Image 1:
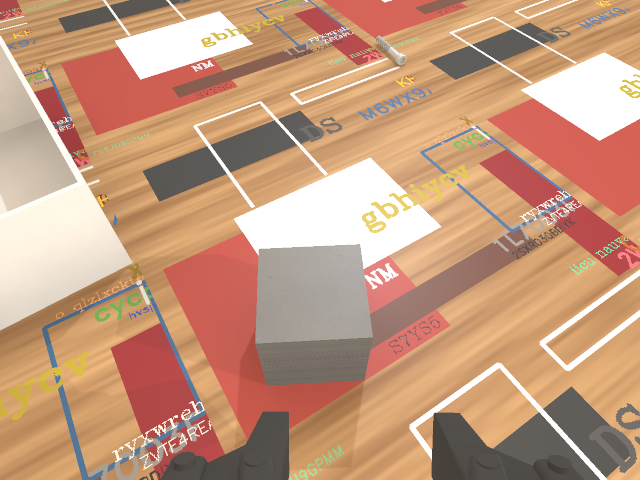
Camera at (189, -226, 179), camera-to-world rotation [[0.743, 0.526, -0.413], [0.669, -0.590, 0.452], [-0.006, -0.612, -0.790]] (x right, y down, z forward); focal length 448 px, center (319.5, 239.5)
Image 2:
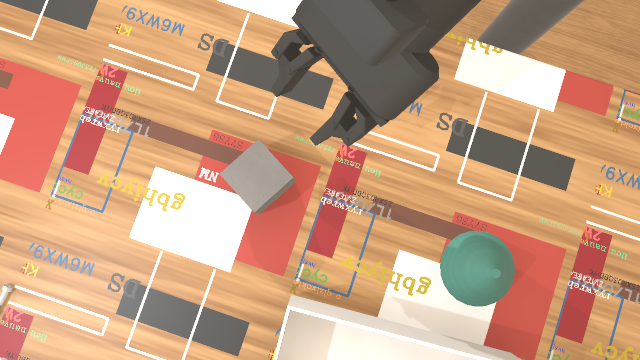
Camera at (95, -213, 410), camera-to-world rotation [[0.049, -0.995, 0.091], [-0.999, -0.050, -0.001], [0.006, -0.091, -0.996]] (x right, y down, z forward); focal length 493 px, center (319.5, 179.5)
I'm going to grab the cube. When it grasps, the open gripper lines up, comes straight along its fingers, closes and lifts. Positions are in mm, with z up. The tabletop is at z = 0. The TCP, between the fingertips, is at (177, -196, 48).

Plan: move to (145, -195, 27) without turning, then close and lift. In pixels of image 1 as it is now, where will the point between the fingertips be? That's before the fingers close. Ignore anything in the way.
(285, 393)

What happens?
The fingers miss it, and close on air.

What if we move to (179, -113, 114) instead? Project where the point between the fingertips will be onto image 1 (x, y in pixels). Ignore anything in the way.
(606, 105)

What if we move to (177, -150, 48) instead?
(450, 330)
